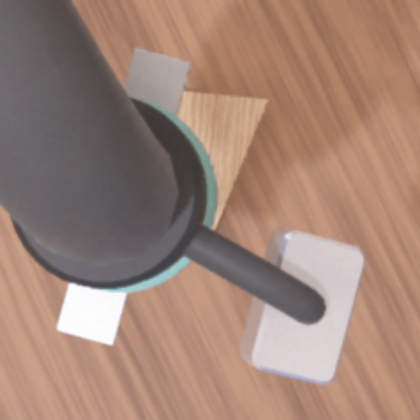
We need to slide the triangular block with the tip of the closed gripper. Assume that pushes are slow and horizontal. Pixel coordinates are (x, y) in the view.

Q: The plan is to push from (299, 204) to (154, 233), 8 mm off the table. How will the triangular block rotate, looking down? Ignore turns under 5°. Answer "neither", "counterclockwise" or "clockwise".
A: clockwise
